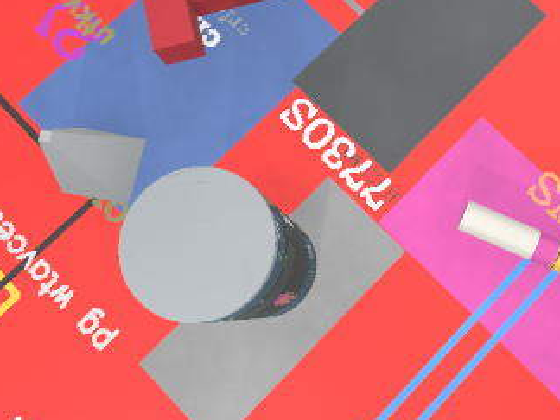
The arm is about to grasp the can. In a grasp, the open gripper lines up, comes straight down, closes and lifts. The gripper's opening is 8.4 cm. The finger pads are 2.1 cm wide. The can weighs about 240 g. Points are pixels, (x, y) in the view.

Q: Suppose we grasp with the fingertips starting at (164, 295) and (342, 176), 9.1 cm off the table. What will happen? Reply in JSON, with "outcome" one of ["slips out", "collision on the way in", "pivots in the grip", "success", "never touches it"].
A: {"outcome": "success"}
